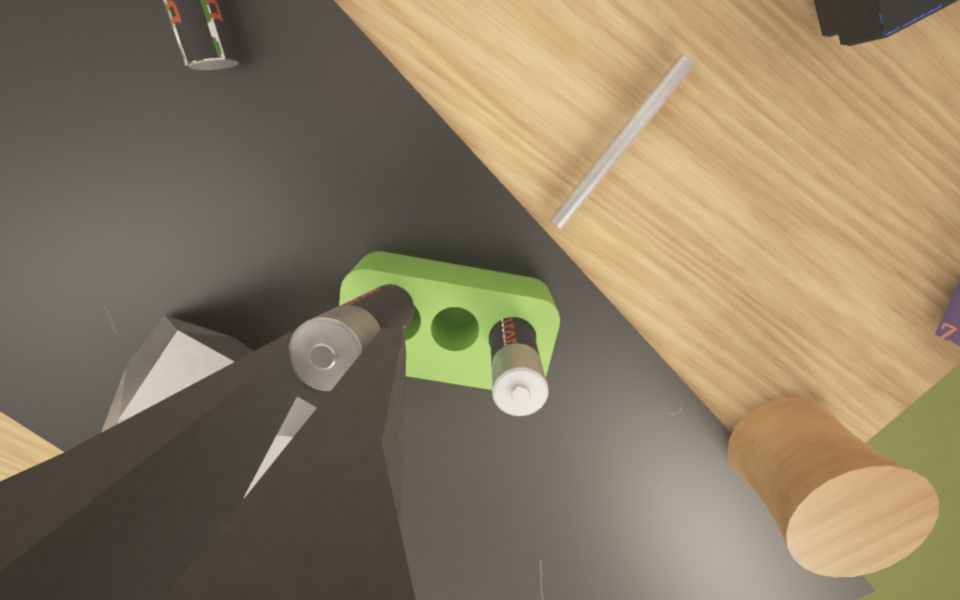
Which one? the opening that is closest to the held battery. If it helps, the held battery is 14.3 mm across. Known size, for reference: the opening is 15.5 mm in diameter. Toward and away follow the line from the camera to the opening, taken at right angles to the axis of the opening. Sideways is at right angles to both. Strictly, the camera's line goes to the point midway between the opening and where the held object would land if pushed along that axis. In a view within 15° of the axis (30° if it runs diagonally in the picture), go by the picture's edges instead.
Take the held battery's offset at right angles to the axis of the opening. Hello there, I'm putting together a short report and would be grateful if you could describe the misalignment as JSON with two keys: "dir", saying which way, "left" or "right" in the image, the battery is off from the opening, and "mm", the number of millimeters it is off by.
{"dir": "left", "mm": 3.0}
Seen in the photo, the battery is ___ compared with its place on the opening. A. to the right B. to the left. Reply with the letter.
B
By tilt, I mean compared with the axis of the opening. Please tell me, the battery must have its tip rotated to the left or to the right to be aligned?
To the left.
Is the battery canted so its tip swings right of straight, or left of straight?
Right
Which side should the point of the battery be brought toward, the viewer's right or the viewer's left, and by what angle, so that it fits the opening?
The viewer's left, 8°
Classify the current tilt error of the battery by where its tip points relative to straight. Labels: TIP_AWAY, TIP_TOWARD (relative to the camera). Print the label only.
TIP_AWAY
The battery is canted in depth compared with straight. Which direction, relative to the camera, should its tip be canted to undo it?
Toward the camera
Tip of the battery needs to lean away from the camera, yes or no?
No
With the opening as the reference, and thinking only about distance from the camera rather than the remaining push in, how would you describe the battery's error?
Closer to the camera than the target
